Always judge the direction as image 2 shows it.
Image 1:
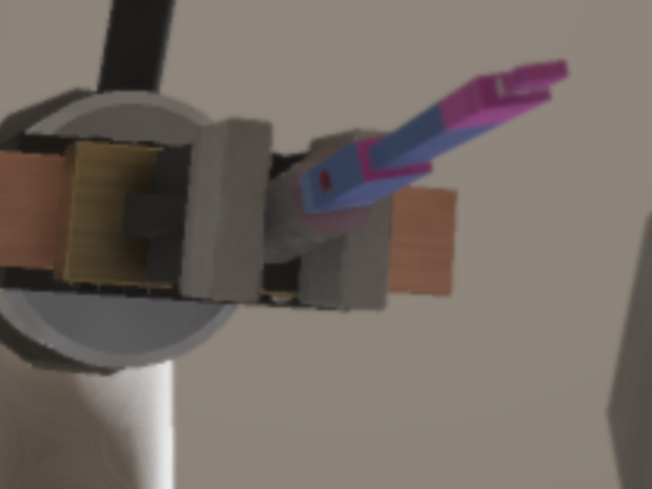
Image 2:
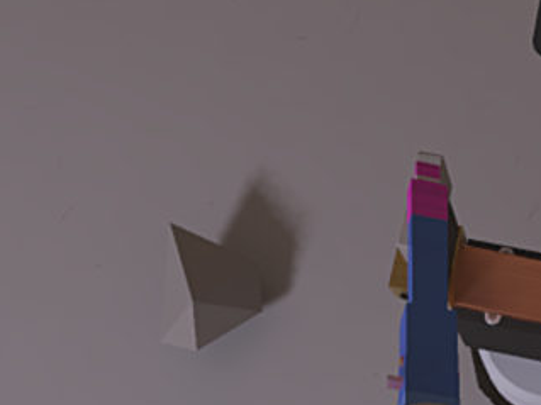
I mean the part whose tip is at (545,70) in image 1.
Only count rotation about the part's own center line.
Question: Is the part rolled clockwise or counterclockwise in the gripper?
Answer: clockwise
